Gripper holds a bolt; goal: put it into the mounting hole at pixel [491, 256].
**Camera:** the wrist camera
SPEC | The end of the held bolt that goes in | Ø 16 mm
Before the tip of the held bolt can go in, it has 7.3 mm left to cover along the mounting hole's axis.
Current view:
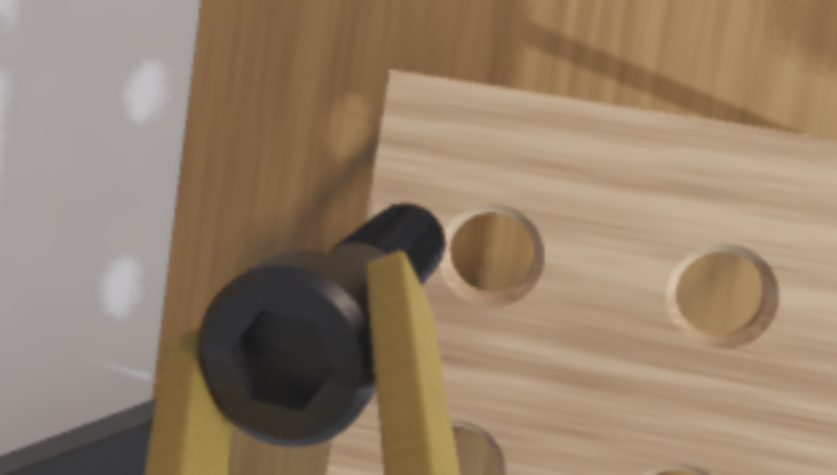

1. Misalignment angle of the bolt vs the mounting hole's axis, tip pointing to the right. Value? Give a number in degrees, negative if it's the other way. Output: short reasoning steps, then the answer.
Tip at [407, 240]
50 mm back along its center line: [347, 297]
If it were straight, that would be at [381, 291]
The difference has a component of 34.1 px to the left
At about 6.28 px/mm, that's 34.1 / 6.28 = 5.4 mm
Its back end leans asin(5.4 / 50) = 6° that way, so its tip points to the right
So: +6

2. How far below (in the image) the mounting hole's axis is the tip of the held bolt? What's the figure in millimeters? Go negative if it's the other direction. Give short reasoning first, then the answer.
Tip at [407, 240], mounting hole at [491, 256]
Gap along the axis ≈ 7.3 mm
Pushed straight in, it lands at [410, 235]
Its miss has a component of 18.6 px toward the top of the picture
Scale that way ≈ 4.88 px/mm
Offset = 18.6 / 4.88 = 3.8 mm
So: -3.8

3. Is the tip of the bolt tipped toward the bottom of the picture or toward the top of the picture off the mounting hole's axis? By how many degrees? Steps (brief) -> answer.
Tip at [407, 240]
50 mm back along its center line: [347, 297]
If it were straight, that would be at [381, 291]
The difference has a component of 7.3 px toward the bottom of the picture
At about 6.2 px/mm, that's 7.3 / 6.2 = 1.2 mm
Its back end leans asin(1.2 / 50) = 1° that way, so its tip points toward the top of the picture
So: 1° up

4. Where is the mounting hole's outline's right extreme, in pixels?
[534, 257]

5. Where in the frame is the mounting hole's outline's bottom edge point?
[490, 297]

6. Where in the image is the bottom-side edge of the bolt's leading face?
[407, 276]

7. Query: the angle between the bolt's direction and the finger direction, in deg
26

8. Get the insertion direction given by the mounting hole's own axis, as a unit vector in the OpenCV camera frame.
[0.17, -0.13, 0.98]

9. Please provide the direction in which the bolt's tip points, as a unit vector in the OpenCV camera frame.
[0.27, -0.15, 0.95]

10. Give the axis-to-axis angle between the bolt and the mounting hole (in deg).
6
